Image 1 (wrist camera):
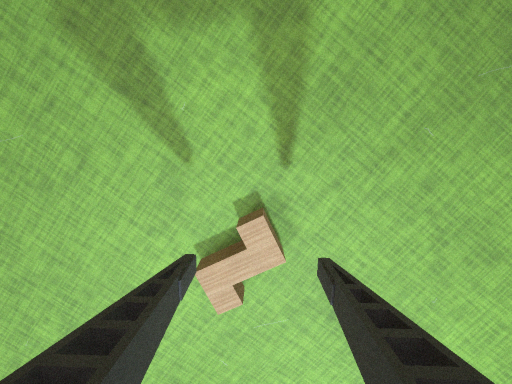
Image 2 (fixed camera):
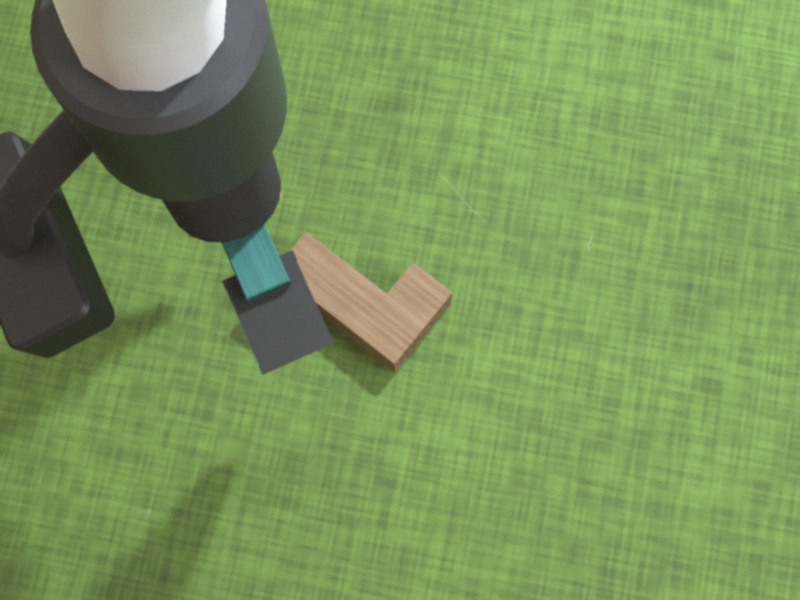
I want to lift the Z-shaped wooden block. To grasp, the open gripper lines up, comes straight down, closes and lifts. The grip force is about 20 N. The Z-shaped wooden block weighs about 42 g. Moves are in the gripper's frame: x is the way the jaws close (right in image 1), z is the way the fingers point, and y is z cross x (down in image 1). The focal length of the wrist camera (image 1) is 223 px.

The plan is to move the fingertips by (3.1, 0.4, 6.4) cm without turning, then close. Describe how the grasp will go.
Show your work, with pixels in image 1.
Open fingertips: (253, 231) and (333, 233)
Their height above the table: 1.7 cm
Way in: a finger hits the Z-shaped wooden block at (252, 228).
Answer: A finger hits the Z-shaped wooden block on the way in.

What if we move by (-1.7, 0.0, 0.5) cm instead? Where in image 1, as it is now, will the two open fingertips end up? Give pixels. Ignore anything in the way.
(169, 258) and (286, 261)

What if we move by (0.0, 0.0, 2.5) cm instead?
(206, 244) and (308, 247)

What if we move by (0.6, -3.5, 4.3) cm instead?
(220, 189) and (314, 191)

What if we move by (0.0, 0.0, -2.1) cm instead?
(184, 285) and (328, 289)

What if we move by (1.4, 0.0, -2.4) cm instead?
(213, 289) and (362, 293)

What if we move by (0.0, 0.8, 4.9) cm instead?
(214, 241) and (300, 244)

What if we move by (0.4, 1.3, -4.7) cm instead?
(171, 360) and (357, 366)
